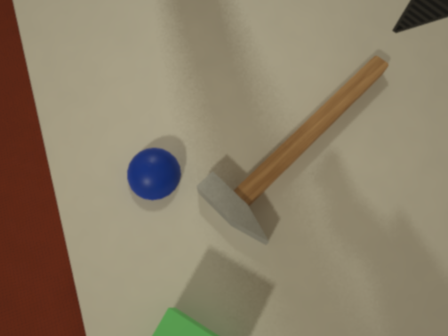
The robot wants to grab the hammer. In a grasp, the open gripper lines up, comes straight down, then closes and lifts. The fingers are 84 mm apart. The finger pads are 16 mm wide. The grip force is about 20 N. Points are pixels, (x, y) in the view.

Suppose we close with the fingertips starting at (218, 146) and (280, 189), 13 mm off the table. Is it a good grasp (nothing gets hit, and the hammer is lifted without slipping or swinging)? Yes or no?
Yes
